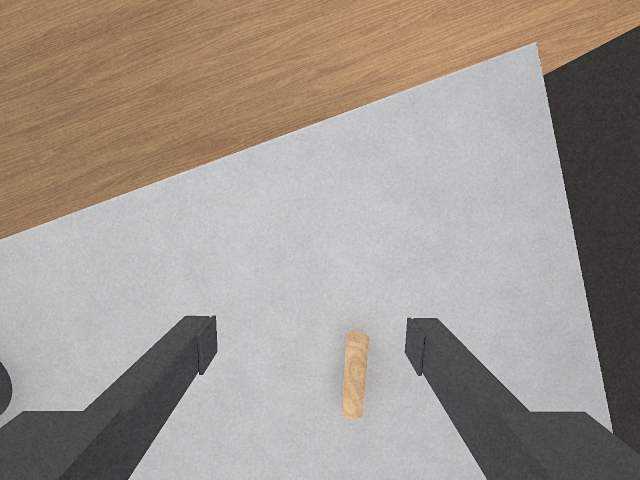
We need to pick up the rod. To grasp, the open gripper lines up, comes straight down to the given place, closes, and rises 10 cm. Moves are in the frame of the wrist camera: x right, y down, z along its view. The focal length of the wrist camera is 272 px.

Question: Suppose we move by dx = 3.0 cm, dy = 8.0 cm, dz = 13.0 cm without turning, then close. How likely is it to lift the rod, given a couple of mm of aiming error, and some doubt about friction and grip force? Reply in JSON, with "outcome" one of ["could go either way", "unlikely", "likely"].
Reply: {"outcome": "likely"}

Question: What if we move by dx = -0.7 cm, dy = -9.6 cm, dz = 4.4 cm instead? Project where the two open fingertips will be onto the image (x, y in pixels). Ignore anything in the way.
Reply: [232, 158] and [372, 162]

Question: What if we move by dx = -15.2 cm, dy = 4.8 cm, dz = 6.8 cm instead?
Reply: [43, 367] and [169, 368]

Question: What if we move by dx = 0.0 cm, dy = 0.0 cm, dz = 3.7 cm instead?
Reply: [239, 312] and [386, 314]
